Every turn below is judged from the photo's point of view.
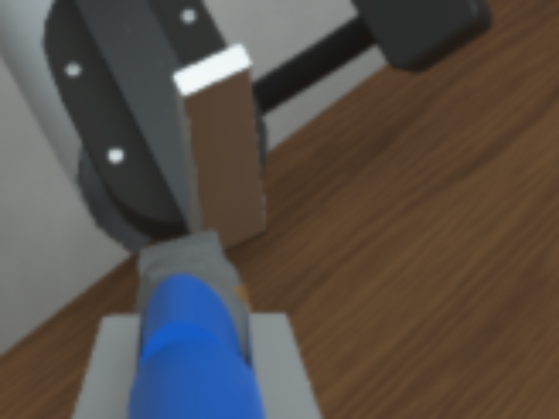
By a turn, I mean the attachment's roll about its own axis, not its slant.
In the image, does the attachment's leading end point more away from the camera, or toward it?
Away
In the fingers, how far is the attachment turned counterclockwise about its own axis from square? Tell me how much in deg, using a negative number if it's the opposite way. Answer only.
14
